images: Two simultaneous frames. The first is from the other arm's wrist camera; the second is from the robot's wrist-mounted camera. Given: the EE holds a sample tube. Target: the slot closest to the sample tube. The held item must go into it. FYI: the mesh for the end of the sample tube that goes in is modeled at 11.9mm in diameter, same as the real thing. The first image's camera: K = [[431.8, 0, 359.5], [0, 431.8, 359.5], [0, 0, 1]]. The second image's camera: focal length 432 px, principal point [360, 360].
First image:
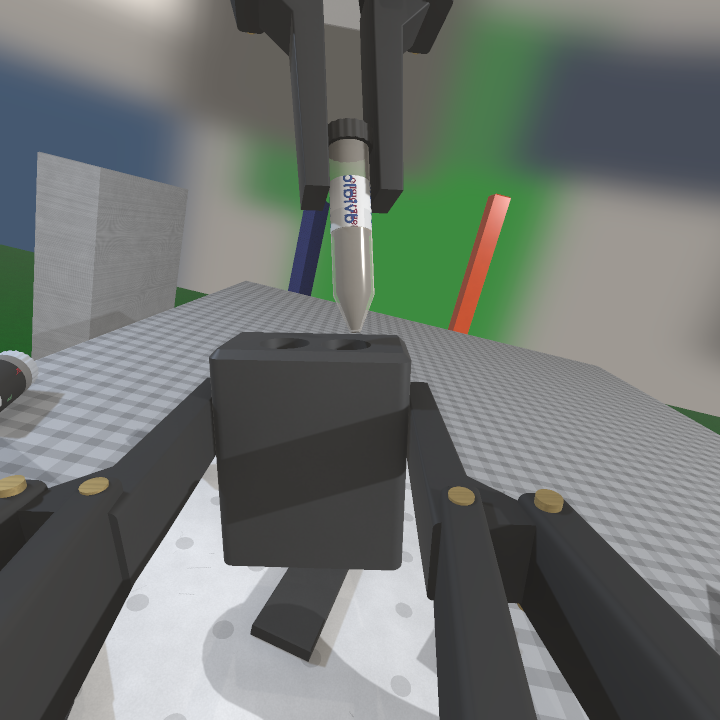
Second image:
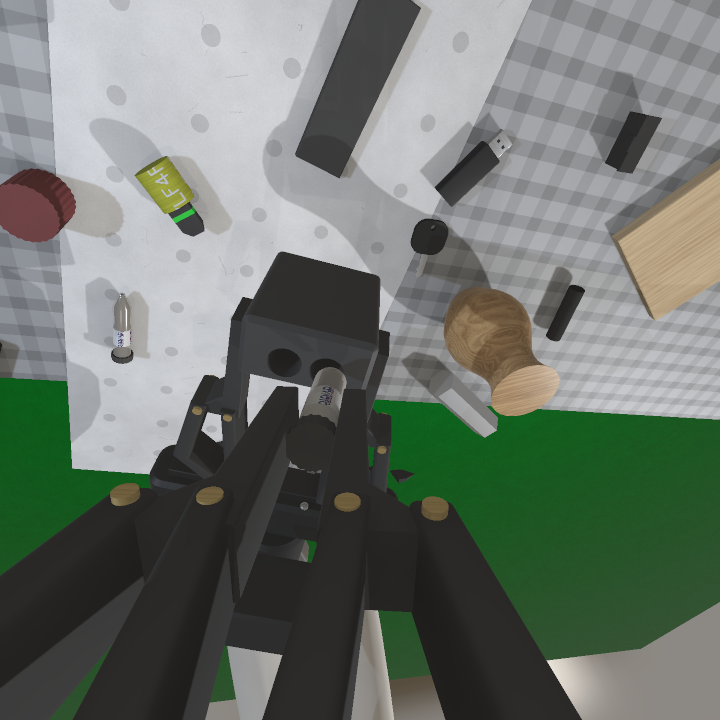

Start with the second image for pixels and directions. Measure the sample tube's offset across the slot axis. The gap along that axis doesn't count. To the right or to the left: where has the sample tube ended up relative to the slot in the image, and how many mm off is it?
To the right, 2.6 mm

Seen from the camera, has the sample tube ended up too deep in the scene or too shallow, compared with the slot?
Too shallow

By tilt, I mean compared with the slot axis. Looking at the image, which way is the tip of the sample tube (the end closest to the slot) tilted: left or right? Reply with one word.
right

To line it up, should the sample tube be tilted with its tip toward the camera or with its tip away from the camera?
Tilt it 17° with its tip toward the camera.
